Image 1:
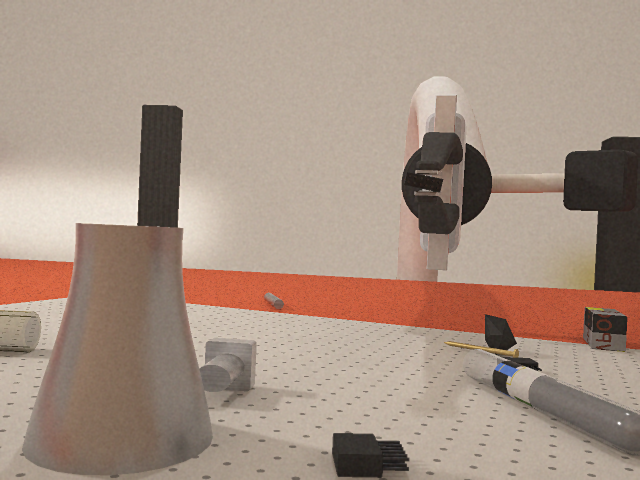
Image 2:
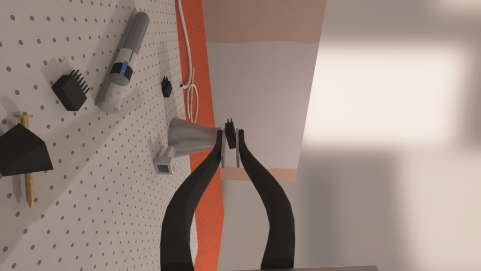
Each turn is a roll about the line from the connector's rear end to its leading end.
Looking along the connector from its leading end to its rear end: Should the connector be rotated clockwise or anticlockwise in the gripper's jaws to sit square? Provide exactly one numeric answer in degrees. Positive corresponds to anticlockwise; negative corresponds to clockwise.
10
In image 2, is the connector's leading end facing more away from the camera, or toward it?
away
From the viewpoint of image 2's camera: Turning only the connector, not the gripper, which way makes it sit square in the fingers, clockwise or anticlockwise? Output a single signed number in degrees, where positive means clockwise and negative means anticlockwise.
10
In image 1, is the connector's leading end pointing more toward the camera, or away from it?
toward
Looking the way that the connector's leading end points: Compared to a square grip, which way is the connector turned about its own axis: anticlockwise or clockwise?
anticlockwise
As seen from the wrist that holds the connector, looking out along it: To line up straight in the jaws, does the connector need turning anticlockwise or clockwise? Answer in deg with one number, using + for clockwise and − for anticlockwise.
10
